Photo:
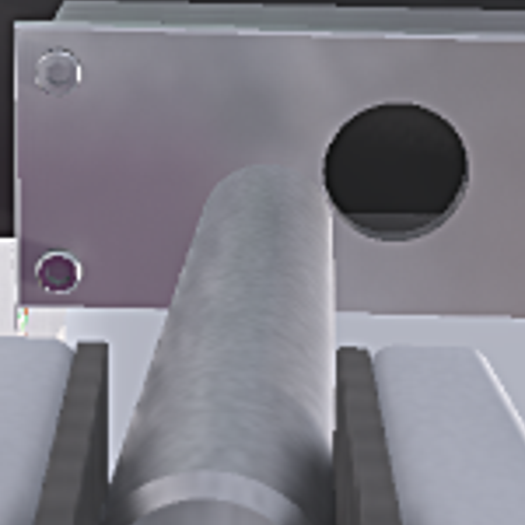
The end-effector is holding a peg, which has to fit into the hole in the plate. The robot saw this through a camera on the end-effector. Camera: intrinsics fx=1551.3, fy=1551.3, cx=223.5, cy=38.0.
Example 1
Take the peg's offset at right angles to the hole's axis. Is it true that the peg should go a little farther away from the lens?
Yes
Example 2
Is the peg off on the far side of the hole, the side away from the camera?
No
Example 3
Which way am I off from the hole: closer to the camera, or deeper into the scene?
Closer to the camera.
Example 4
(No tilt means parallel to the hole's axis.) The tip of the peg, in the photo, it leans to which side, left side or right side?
right
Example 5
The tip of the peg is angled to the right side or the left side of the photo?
It is angled to the right side.
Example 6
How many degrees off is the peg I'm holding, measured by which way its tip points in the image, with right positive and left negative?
2°
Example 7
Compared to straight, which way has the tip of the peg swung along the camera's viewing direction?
Away from the camera
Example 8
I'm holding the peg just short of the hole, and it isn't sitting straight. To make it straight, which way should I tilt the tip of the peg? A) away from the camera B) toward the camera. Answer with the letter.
B
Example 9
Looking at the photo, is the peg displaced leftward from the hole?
Yes
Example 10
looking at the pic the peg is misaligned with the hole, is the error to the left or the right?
to the left
